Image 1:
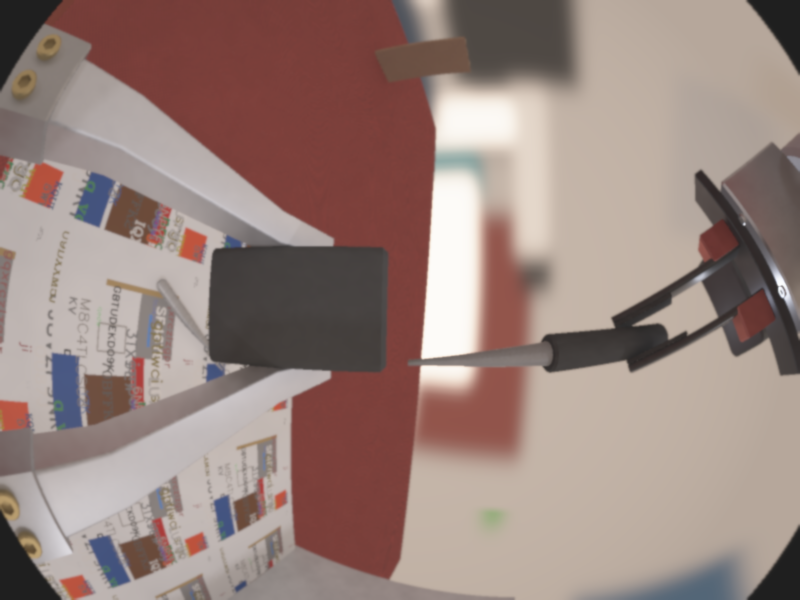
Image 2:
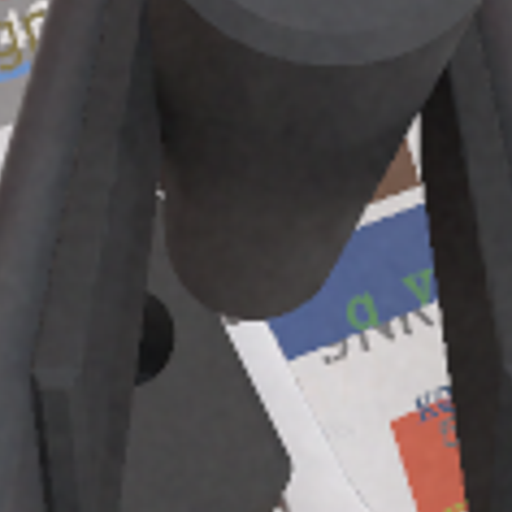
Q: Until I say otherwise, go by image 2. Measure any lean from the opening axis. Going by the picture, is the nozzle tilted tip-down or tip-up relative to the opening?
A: tip-up
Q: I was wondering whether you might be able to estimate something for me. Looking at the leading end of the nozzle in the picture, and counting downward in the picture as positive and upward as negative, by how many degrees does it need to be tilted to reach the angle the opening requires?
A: +5°
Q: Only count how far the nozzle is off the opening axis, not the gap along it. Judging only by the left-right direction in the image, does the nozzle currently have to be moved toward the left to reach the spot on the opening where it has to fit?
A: Yes
